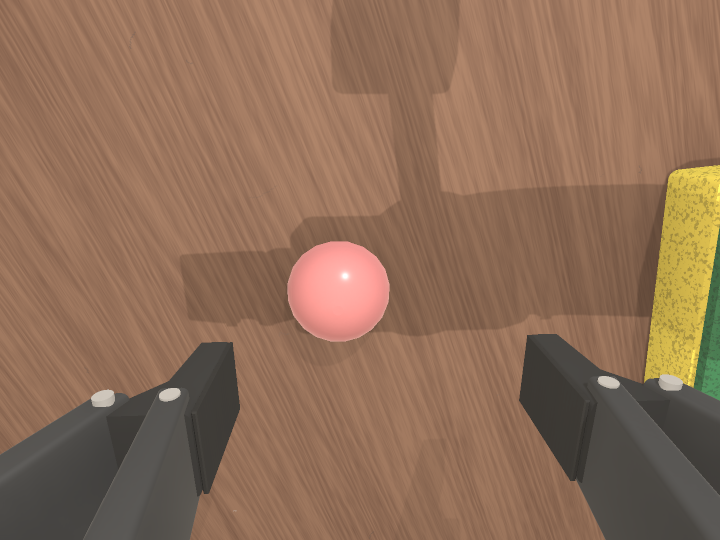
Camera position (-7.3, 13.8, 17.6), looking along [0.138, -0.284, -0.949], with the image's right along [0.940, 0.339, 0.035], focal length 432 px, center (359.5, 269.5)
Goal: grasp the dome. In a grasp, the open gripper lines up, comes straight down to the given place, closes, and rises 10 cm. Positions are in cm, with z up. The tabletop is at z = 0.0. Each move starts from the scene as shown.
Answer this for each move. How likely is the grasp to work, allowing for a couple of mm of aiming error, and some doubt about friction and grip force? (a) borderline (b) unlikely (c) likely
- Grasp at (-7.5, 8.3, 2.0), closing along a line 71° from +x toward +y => b
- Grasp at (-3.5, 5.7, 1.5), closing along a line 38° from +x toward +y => b
